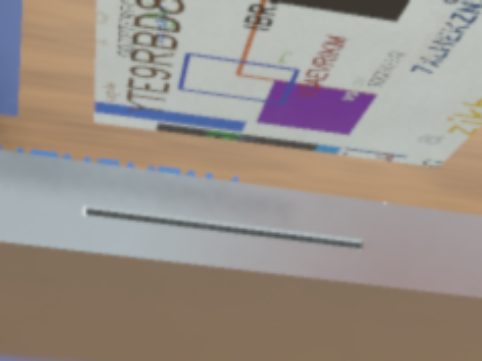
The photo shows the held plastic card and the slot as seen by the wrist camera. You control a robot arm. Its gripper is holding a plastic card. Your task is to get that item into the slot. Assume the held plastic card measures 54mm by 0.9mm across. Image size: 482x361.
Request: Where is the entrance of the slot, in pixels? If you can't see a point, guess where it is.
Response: (227, 227)
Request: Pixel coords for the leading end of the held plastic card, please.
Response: (271, 143)
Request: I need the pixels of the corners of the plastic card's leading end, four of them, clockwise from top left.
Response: (104, 118), (429, 161), (429, 166), (103, 124)
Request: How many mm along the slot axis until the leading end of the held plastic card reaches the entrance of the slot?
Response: 41.7 mm
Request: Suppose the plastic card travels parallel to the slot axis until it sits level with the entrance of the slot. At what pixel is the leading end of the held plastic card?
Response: (225, 271)
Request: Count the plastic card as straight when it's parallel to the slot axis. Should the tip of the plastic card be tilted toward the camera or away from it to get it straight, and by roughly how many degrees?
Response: Toward the camera, 15°
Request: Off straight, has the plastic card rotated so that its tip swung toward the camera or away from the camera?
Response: Away from the camera
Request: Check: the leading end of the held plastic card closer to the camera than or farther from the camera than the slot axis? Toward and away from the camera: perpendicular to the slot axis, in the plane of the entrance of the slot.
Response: closer
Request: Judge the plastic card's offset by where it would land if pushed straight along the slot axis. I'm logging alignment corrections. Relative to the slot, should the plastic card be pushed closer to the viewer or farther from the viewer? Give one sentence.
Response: It should be pushed farther from the viewer.
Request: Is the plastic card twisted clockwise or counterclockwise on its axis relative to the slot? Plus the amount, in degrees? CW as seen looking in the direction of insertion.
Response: 0 deg
